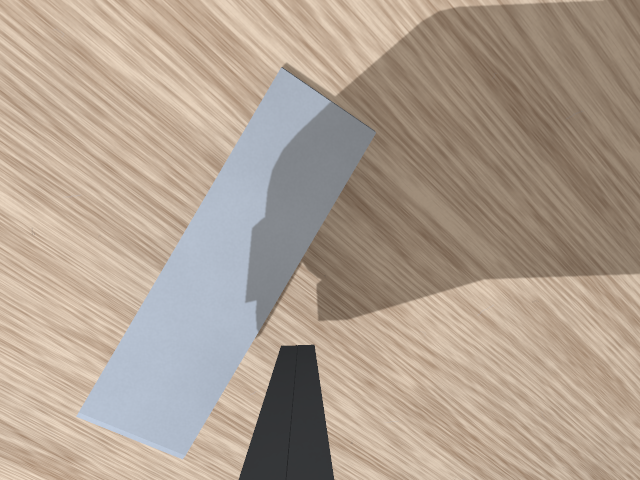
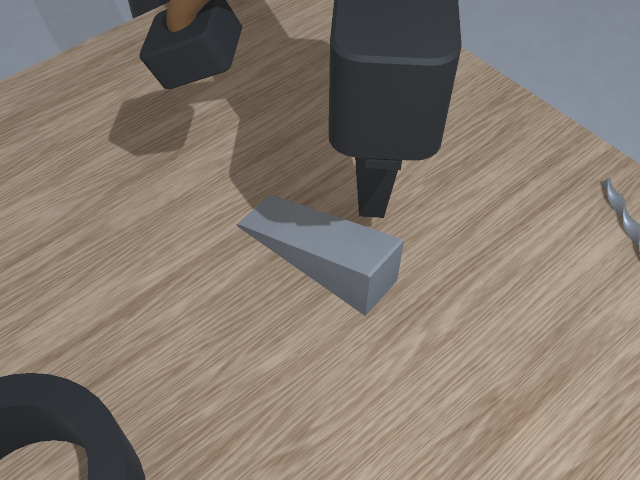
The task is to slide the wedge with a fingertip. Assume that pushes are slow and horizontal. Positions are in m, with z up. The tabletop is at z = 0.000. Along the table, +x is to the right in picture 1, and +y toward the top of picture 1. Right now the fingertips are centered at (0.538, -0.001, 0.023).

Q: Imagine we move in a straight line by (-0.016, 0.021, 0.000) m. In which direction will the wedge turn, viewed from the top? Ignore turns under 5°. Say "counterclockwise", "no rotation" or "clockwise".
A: counterclockwise

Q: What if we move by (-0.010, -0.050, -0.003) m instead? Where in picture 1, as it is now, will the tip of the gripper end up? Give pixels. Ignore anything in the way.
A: (277, 457)

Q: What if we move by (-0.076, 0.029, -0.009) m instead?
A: (57, 267)

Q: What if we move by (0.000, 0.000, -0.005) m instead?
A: (300, 350)

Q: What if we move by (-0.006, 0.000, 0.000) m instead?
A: (281, 360)

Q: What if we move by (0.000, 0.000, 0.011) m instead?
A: (297, 386)

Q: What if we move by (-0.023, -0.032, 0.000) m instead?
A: (236, 431)

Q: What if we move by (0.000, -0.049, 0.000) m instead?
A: (302, 463)
